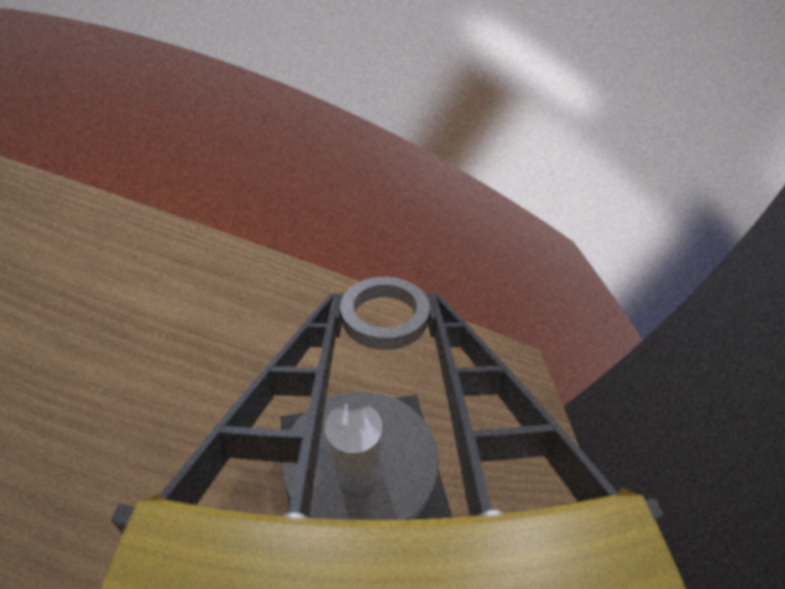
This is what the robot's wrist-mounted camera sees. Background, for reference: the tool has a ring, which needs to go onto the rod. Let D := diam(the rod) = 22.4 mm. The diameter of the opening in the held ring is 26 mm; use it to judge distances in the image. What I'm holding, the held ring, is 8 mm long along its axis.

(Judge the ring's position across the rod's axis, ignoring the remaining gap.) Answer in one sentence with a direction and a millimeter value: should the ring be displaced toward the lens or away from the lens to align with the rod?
It should be displaced 41 mm toward the lens.

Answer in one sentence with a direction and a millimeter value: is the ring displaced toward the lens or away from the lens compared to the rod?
It is displaced 41 mm away from the lens.

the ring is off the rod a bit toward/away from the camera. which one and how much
away, 41 mm

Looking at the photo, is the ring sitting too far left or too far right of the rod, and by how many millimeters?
Too far right, 14 mm

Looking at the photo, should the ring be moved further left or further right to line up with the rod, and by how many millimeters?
Further left, 14 mm

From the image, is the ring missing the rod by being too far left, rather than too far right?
No

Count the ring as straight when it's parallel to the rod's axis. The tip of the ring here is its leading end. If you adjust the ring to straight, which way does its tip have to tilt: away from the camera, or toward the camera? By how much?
Away from the camera, 4 degrees
